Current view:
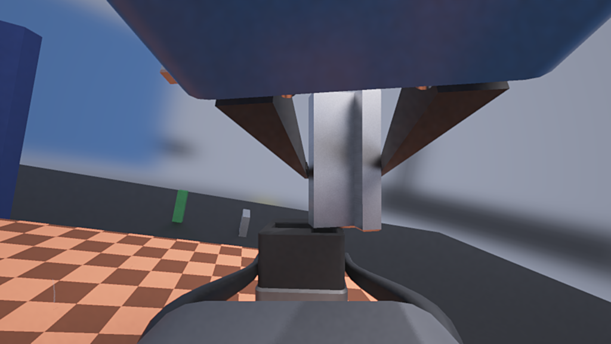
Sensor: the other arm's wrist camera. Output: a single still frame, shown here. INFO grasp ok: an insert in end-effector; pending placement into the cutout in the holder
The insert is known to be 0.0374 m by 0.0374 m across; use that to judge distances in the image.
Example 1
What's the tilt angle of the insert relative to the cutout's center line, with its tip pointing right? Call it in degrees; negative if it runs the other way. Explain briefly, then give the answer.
Tip at [339, 226]
50 mm back along its center line: [339, 147]
If it were straight, that would be at [339, 147]
The difference has a component of 0.0 px left
At about 1.57 px/mm, that's 0.0 / 1.57 = 0.0 mm
Its back end leans asin(0.0 / 50) = 0° that way
Answer: 0
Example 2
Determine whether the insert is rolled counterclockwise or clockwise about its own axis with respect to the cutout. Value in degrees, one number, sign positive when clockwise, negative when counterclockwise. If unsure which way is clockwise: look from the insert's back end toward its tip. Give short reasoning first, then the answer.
Across its tip, its midline runs from [312, 227] to [364, 224]
Matched to the cutout, that would run from [312, 225] to [367, 226]
So it's rolled about 16° counterclockwise
Answer: -16
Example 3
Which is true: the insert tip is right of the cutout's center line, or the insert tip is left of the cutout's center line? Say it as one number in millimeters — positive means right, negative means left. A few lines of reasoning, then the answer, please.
Tip at [339, 226], cutout at [303, 225]
Gap along the axis ≈ 0.2 mm
Pushed straight in, it lands at [339, 226]
Its miss has a component of 35.9 px right
Scale that way ≈ 1.55 px/mm
Offset = 35.9 / 1.55 = 23.2 mm
Answer: 23.2
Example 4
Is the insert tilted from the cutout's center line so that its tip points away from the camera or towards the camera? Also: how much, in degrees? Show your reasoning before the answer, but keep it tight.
If it were straight, the insert would be seen about 78° from end-on
It's seen about 78° from end-on
Its back end leans 78 - 78 = 0°
Answer: 0°
